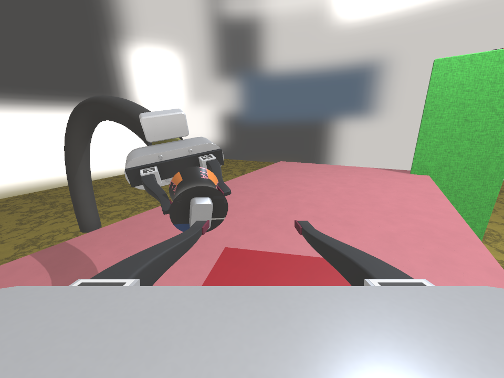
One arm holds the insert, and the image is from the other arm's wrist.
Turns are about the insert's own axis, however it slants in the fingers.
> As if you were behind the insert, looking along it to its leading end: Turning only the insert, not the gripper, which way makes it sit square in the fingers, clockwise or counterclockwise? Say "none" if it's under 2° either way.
Clockwise
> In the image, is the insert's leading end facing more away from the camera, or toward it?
Toward
